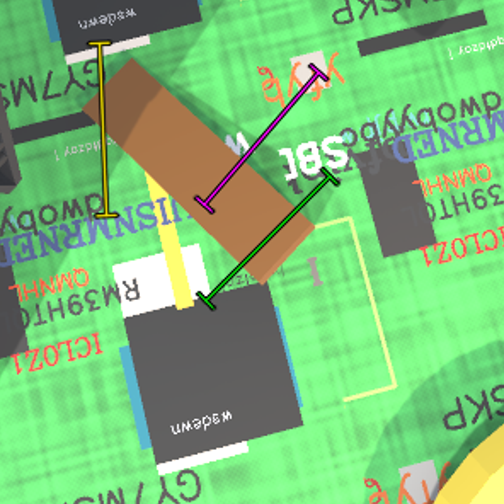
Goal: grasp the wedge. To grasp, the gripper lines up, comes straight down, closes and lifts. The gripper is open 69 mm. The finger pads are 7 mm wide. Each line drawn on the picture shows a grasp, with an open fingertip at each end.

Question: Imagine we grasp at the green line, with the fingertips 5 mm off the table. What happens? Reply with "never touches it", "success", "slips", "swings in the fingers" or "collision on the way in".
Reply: success
